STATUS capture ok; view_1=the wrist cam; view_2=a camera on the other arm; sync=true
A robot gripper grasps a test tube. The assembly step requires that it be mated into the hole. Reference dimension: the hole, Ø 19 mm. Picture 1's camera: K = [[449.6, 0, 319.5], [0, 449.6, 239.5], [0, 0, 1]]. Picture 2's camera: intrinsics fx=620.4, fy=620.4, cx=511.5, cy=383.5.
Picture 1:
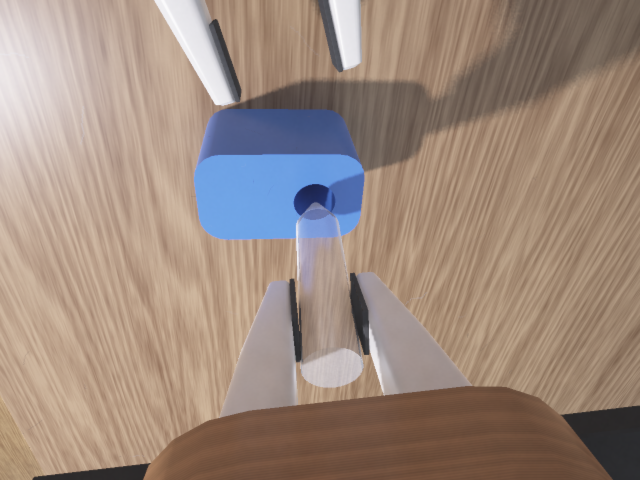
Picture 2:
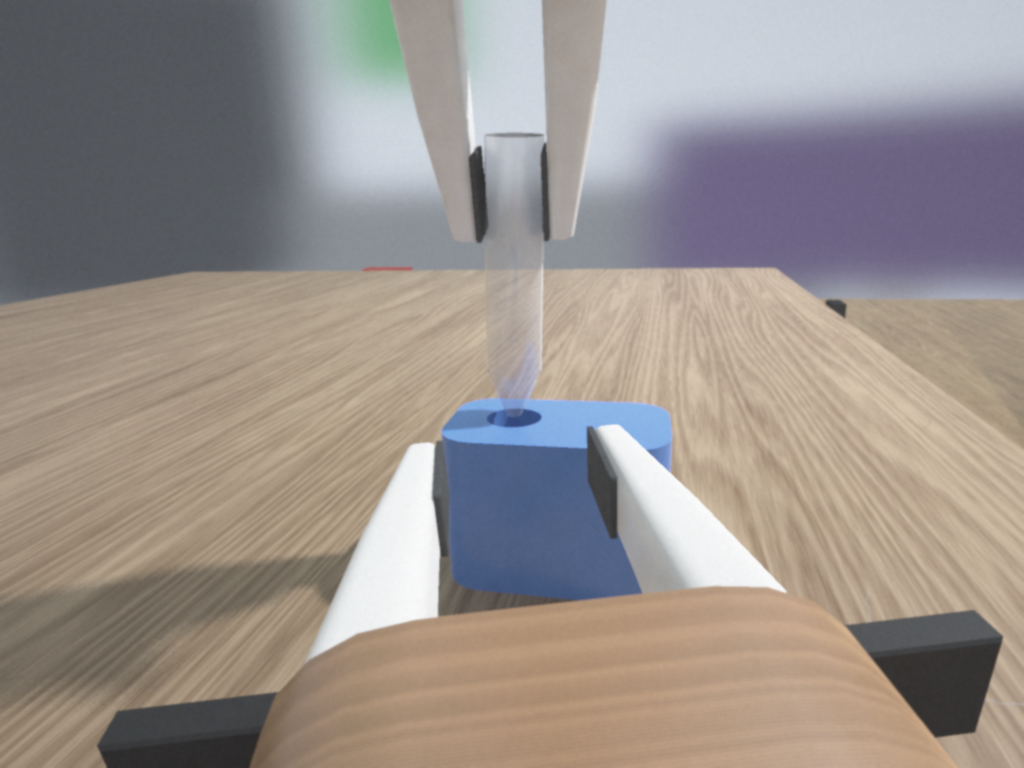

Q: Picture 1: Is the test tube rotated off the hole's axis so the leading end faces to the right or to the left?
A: Right
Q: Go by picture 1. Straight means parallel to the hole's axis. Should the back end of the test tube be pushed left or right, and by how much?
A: Right, 2.1°
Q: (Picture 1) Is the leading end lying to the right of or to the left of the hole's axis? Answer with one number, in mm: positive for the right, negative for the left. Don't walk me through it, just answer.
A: 0
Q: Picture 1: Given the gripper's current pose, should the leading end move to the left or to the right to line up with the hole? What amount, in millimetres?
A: 0 mm
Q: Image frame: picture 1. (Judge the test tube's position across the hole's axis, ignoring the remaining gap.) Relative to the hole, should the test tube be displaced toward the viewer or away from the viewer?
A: Toward the viewer
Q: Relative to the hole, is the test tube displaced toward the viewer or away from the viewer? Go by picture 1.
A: Away from the viewer
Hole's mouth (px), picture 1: (314, 202)
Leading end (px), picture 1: (315, 206)
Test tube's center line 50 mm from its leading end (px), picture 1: (323, 279)
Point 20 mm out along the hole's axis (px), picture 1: (318, 227)
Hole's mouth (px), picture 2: (514, 417)
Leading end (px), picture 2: (513, 414)
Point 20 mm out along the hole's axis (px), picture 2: (512, 360)
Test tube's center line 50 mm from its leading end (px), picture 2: (514, 268)
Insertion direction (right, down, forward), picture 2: [0.03, 0.96, 0.29]
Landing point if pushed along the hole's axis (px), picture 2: (513, 415)
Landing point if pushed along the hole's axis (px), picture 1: (315, 206)
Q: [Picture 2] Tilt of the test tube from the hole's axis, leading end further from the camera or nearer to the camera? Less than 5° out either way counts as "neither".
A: neither
